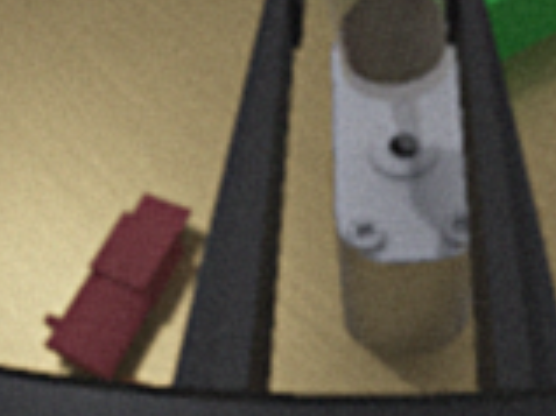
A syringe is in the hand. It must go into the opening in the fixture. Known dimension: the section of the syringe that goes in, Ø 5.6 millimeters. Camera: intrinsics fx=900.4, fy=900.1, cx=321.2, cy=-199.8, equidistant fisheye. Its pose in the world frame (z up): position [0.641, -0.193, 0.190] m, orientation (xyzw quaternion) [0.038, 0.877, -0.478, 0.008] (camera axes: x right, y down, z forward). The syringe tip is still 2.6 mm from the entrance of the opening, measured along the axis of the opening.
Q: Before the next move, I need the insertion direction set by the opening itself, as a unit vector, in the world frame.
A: [0.00, 0.00, -1.00]
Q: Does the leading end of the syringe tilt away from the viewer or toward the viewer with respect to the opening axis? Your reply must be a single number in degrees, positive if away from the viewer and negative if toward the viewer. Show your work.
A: Leading end at [410, 140]
30 mm back along its center line: [392, 29]
If it were straight, that would be at [414, 34]
The difference has a component of 6.2 px away from the viewer
At about 4.47 px/mm, that's 6.2 / 4.47 = 1.4 mm
Its back end leans asin(1.4 / 30) = 3° that way, so its leading end points toward the viewer
So: -3
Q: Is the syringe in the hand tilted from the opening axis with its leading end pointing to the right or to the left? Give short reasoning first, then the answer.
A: Leading end at [410, 140]
30 mm back along its center line: [392, 29]
If it were straight, that would be at [414, 34]
The difference has a component of 22.1 px to the left
At about 6.1 px/mm, that's 22.1 / 6.1 = 3.6 mm
Its back end leans asin(3.6 / 30) = 7° that way, so its leading end points to the right
So: right
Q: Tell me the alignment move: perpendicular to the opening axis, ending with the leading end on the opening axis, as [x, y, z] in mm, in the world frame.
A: [1.2, -0.7, 0.0]
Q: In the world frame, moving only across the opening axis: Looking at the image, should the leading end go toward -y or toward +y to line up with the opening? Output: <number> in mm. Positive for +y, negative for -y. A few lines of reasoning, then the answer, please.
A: Move to the right ≈ -1.3 mm, along [-0.99, 0.15, 0.00]
Move away from the viewer ≈ 0.5 mm, along [-0.15, -0.99, 0.00]
y: -1.3 × 0.15 + 0.5 × -0.99 = -0.7 mm
So: -0.7
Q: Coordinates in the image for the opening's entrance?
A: [404, 145]
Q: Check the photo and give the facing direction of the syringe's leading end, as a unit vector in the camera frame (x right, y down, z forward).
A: [0.17, 0.86, 0.49]
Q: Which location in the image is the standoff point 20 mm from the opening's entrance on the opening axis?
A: [405, 80]
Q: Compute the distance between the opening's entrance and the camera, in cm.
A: 17.5 cm
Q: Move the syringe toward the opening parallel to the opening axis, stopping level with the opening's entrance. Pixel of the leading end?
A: [410, 148]
